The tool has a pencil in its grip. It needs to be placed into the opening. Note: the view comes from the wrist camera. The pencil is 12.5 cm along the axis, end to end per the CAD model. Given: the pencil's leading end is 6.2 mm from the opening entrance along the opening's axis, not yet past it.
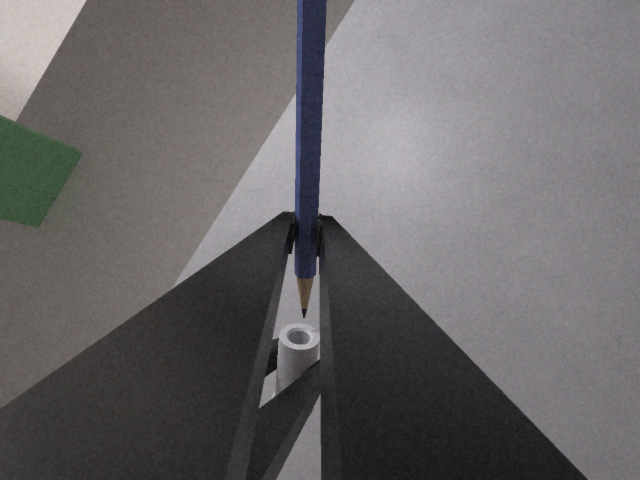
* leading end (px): [304, 317]
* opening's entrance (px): [299, 335]
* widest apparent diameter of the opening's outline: 22 px
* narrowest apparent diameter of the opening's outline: 14 px
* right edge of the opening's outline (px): [310, 336]
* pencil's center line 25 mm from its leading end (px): [305, 264]
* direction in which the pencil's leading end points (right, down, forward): [-0.04, 0.93, 0.37]
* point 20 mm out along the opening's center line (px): [303, 294]
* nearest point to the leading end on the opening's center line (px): [300, 323]
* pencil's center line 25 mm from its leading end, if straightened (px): [309, 264]
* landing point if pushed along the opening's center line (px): [302, 329]
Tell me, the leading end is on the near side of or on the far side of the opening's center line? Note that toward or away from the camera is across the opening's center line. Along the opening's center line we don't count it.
far side
